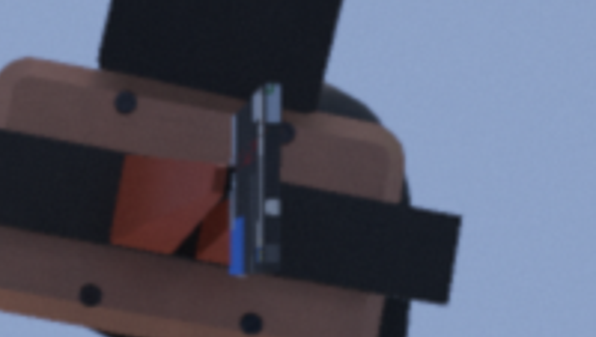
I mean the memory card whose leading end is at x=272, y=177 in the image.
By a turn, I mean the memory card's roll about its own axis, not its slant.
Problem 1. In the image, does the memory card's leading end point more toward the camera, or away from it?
toward
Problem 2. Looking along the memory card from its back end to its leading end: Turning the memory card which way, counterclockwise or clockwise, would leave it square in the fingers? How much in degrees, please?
counterclockwise, 9 degrees
